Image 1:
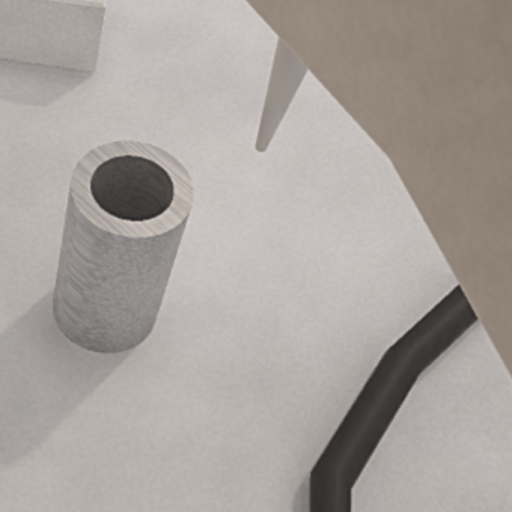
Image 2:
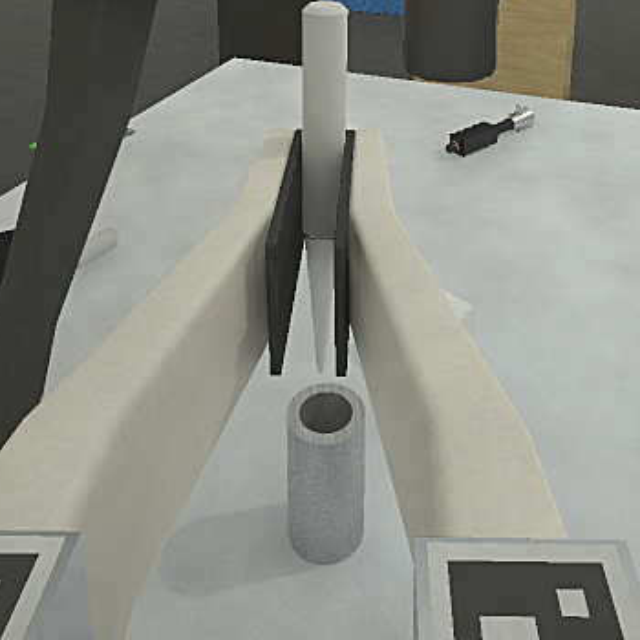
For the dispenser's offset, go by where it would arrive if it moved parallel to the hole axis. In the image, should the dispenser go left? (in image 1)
Yes
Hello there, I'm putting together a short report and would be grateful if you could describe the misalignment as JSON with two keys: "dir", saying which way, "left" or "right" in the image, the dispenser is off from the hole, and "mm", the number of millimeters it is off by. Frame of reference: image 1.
{"dir": "right", "mm": 15}
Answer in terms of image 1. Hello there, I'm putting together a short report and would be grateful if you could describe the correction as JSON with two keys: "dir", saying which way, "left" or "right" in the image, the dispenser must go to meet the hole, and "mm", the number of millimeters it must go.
{"dir": "left", "mm": 15}
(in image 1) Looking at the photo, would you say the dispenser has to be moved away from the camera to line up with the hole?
Yes
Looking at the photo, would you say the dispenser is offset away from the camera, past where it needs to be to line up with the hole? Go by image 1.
No
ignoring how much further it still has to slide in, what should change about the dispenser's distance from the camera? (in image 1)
make it farther
